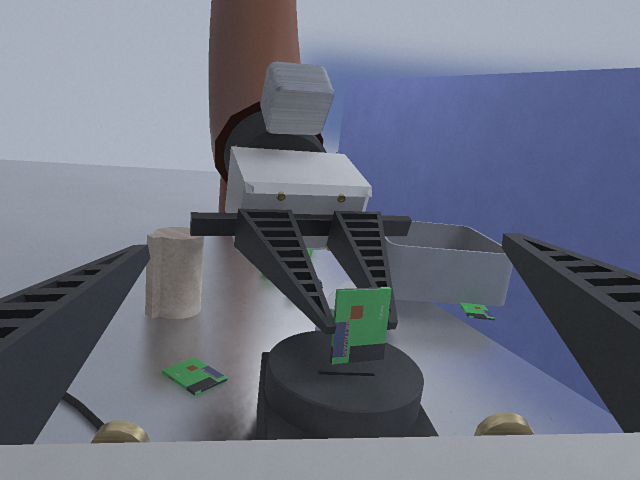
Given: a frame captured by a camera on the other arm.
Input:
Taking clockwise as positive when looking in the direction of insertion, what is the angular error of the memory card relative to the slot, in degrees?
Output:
-12°
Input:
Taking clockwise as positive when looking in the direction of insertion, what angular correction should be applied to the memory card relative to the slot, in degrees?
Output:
12°
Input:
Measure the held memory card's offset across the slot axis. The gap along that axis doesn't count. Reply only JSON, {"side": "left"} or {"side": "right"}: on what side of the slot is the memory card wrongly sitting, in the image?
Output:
{"side": "right"}
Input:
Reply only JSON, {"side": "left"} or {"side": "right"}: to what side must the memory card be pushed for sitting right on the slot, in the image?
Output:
{"side": "left"}
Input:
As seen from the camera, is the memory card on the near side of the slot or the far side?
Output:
near
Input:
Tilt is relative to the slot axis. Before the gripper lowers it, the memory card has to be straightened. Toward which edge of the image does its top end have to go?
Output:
Right
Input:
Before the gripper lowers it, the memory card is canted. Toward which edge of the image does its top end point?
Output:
Left
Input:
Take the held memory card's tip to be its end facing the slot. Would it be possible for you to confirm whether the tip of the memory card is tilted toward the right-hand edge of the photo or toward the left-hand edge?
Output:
It is tilted toward the right-hand edge.
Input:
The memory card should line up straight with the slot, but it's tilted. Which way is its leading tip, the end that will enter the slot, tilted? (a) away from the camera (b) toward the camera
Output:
b
